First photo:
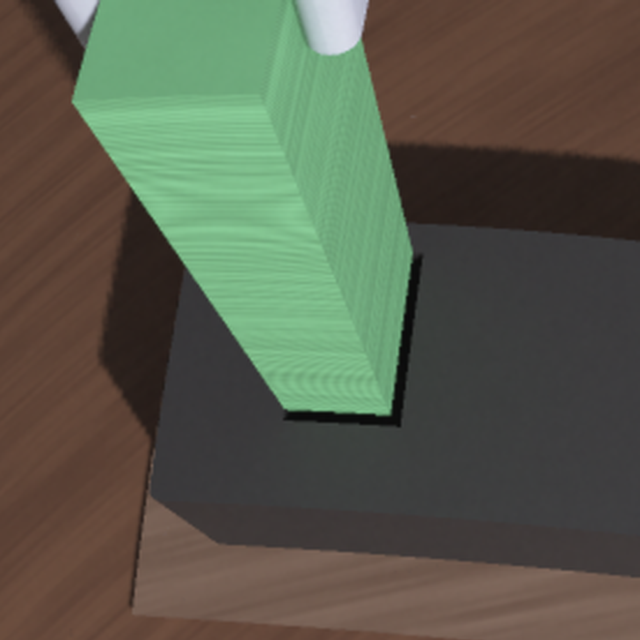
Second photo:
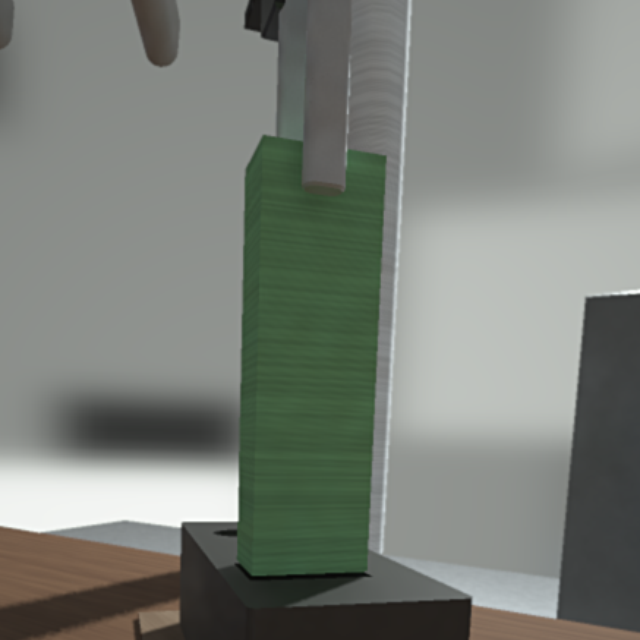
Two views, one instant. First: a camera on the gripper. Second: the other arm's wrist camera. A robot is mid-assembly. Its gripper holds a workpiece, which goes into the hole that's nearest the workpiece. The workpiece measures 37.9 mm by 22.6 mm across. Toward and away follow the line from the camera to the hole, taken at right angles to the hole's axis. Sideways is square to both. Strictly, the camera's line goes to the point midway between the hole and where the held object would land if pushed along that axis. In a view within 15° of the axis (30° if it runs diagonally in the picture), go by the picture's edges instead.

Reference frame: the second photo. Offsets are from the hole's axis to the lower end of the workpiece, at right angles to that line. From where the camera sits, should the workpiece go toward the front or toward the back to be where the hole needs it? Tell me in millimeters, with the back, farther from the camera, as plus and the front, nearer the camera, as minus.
+1.0 mm
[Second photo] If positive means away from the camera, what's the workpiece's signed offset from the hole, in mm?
-1.0 mm
